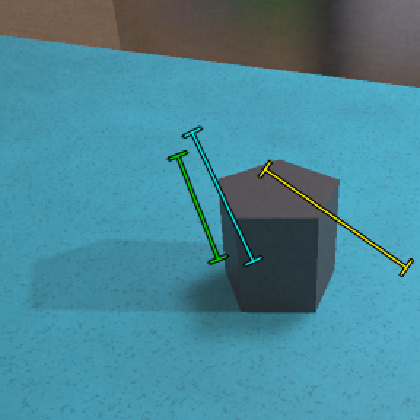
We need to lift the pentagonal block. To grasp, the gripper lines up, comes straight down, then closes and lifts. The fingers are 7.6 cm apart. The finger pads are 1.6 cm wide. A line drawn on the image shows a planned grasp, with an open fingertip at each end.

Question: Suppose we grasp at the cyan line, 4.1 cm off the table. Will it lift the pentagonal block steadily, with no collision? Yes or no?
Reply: No
